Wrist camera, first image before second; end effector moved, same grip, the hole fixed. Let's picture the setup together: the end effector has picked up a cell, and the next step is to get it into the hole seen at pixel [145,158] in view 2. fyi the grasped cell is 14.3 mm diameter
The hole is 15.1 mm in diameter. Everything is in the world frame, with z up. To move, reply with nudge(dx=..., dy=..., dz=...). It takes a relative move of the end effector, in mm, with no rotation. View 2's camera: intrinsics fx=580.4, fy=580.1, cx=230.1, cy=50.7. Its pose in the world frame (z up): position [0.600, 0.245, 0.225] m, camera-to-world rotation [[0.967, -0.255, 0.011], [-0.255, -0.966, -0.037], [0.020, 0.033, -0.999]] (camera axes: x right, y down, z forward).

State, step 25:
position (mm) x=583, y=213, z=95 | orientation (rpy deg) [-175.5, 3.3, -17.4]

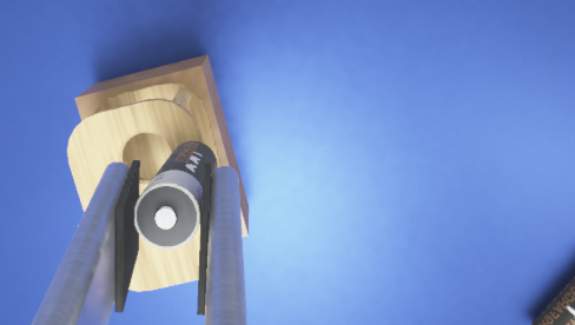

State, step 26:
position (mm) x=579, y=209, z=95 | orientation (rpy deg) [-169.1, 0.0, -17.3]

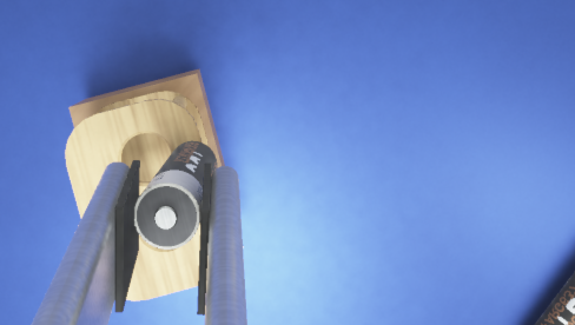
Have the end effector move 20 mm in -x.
nudge(dx=-20, dy=0, dz=0)

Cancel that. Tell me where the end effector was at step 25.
x=583, y=213, z=95

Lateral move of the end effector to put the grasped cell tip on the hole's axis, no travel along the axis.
nudge(dx=-13, dy=5, dz=0)

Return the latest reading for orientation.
[-169.1, 0.0, -17.3]
